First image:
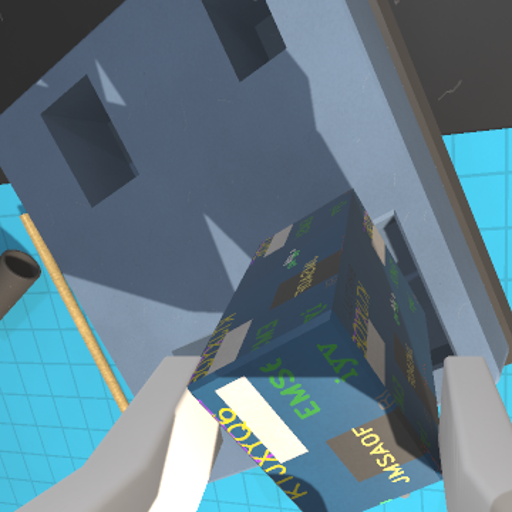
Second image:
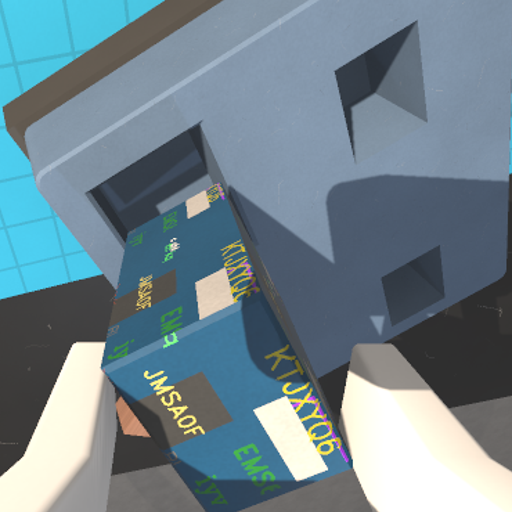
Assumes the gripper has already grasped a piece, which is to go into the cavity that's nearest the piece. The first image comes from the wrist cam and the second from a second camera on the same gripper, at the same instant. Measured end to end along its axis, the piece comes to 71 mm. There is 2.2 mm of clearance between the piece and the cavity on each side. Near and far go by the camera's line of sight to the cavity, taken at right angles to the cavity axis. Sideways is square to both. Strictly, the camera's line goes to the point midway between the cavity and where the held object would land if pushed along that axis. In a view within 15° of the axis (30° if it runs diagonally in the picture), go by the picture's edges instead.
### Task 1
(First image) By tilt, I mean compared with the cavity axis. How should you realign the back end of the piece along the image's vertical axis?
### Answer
Tilt it up

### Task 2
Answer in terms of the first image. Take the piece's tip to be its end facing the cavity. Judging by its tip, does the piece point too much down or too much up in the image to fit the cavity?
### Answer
up

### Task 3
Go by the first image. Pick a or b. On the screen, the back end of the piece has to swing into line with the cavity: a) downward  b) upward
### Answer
b

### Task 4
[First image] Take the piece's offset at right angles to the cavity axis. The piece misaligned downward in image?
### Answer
No

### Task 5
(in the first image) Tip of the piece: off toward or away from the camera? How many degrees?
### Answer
Away, 7.9°

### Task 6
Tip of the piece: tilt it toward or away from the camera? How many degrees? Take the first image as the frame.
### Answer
Toward, 7.9°

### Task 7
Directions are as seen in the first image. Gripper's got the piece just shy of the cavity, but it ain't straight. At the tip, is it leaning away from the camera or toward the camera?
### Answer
Away

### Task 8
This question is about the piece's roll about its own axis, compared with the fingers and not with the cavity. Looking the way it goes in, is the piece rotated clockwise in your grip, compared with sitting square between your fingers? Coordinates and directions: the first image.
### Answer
No
